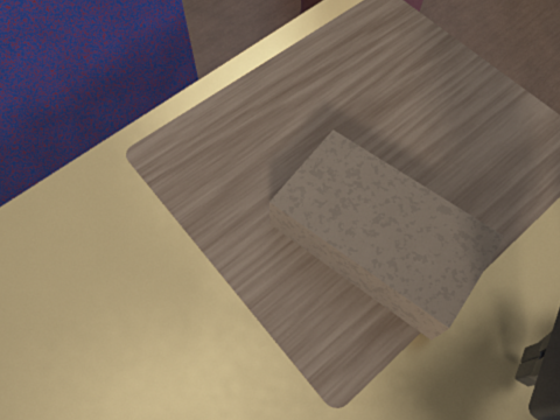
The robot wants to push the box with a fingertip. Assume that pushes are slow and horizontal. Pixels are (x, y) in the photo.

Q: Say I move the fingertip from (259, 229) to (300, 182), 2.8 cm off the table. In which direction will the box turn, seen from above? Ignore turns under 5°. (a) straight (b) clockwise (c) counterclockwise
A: b
